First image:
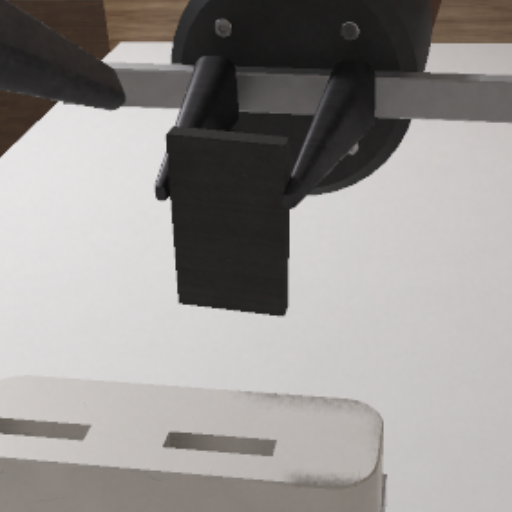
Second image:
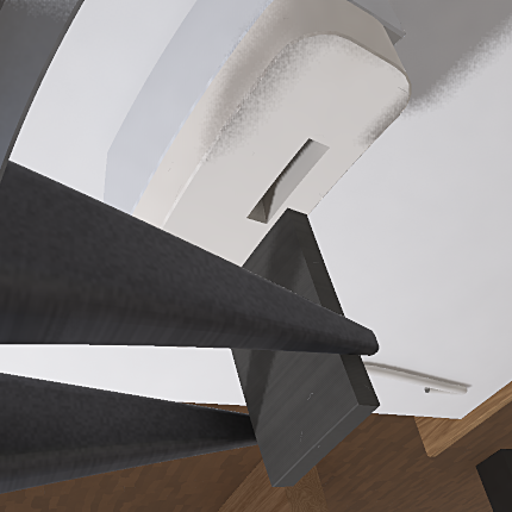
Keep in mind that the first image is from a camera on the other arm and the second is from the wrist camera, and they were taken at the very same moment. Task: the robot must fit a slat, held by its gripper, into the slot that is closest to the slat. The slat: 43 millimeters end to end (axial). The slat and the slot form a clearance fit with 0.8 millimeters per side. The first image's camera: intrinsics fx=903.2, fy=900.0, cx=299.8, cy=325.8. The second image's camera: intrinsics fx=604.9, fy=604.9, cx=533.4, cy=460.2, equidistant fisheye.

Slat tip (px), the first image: [233, 305]
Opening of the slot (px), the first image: [219, 443]
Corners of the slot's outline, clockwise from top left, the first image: [169, 431], [277, 440], [272, 456], [162, 447]
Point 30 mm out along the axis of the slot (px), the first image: [209, 340]
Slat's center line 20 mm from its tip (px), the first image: [231, 231]
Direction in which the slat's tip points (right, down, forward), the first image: [-0.01, 0.81, 0.58]
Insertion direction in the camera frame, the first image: [0.03, 0.85, 0.53]
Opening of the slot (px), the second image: [286, 183]
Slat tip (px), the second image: [259, 257]
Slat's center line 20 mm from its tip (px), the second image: [283, 336]
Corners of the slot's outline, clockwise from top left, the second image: [308, 138], [330, 147], [266, 224], [246, 218]
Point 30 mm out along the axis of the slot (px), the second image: [307, 274]
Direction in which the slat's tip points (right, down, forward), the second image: [-0.44, -0.87, 0.25]
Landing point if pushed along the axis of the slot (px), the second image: [243, 158]
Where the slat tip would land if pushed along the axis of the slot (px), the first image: [241, 410]

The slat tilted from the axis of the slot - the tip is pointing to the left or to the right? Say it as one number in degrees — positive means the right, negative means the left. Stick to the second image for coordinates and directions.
-4

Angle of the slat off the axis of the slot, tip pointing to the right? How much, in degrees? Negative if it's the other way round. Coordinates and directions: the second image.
-4

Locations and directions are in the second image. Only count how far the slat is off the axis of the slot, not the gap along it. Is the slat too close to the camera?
Yes.

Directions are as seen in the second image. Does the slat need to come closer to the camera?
No.

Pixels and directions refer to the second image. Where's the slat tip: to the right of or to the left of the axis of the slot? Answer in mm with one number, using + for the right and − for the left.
-9

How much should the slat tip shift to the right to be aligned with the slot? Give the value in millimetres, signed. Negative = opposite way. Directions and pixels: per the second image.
9

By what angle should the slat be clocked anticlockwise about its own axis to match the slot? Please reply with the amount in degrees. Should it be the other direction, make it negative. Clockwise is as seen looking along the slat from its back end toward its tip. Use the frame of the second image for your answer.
2

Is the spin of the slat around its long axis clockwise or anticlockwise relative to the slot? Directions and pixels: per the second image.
Clockwise
